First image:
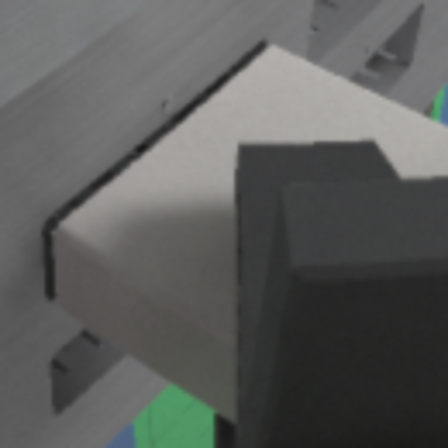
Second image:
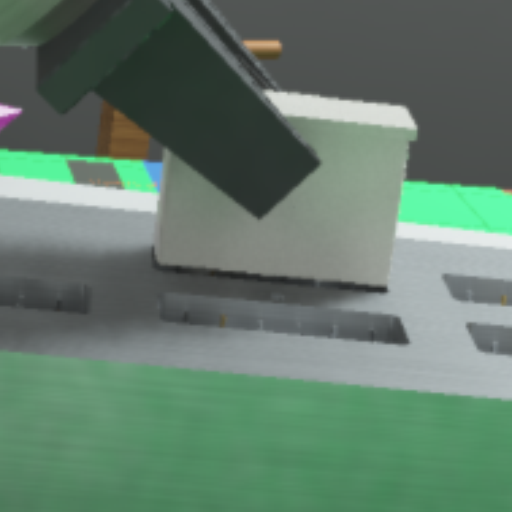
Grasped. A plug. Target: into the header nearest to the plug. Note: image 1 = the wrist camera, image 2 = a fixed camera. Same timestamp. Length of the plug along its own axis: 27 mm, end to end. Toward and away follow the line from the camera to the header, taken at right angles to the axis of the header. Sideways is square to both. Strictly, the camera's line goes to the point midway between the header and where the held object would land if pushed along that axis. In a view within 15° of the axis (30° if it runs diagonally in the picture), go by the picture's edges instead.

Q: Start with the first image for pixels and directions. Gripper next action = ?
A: It's lined up and straight, so slide it straight in.
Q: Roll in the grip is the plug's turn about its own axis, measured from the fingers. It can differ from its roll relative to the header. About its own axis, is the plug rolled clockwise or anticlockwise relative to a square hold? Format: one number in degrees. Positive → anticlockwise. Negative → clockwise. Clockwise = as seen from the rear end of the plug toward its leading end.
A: 0
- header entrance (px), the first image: [163, 166]
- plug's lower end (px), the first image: [171, 171]
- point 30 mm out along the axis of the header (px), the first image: [391, 292]
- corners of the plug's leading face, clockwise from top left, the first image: [50, 227], [274, 40], [264, 124], [54, 309]
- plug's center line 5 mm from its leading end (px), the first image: [206, 191]
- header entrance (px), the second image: [268, 268]
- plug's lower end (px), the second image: [269, 262]
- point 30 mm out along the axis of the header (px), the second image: [292, 95]
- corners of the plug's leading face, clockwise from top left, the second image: [152, 238], [378, 261], [389, 287], [155, 264]
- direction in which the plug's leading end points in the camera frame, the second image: [-0.13, 0.97, 0.19]
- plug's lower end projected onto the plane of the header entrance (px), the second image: [268, 268]
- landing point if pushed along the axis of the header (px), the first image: [163, 166]
